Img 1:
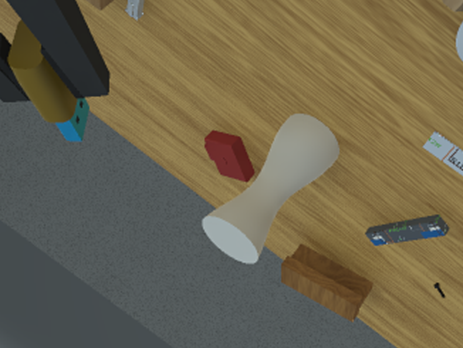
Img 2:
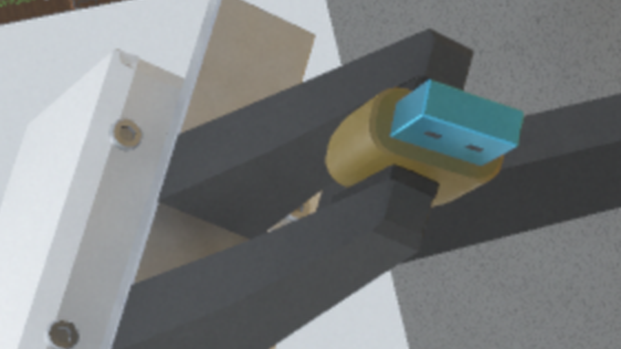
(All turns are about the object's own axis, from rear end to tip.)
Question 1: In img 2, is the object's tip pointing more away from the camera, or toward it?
Toward
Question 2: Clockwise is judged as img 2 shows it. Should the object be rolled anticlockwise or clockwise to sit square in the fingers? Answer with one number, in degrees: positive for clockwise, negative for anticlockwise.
+5
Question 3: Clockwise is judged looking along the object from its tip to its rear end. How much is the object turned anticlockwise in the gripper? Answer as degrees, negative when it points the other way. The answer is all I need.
+5
